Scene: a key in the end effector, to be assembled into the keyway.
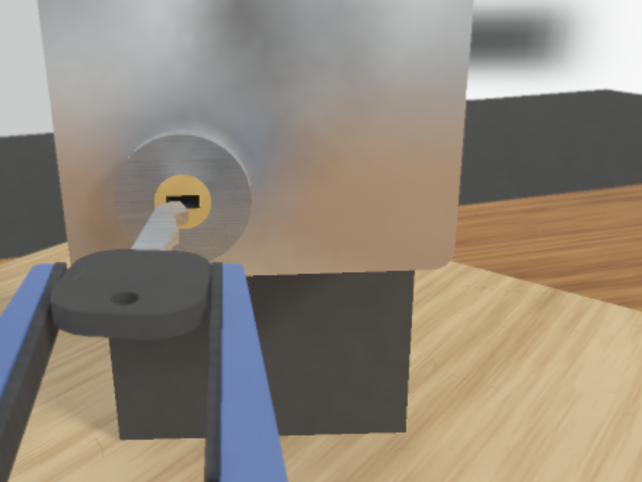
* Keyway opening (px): (182, 202)
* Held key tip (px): (175, 207)
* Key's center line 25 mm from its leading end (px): (153, 252)
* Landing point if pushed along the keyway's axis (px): (179, 195)
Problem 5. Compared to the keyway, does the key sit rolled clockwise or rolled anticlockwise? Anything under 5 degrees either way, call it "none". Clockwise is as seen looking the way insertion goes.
none
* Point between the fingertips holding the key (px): (140, 276)
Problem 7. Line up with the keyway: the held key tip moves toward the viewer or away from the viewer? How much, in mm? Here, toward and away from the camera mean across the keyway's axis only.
Away, 1.4 mm
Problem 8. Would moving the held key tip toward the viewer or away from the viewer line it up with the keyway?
Away
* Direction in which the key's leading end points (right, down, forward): [0.07, -0.29, 0.95]
